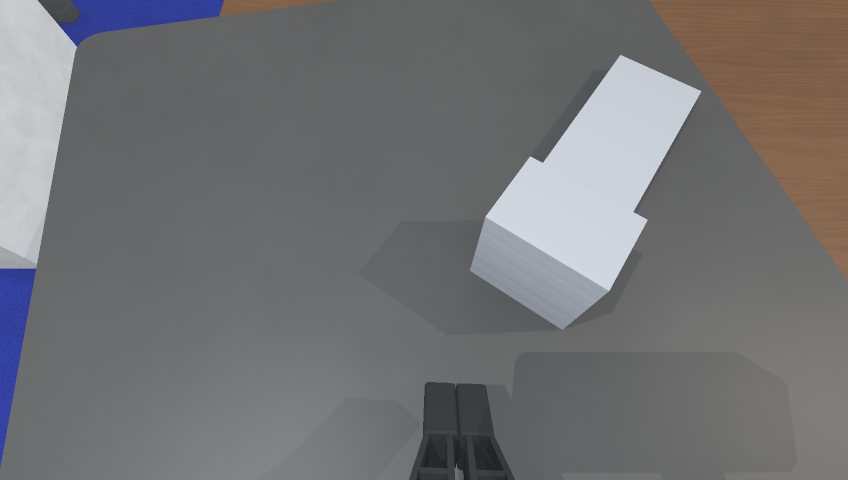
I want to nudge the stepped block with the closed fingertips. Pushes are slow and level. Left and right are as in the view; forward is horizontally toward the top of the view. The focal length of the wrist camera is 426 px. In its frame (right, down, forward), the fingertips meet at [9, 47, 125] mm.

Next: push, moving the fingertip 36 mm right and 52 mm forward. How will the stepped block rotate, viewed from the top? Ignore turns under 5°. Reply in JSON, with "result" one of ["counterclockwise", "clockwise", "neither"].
{"result": "neither"}
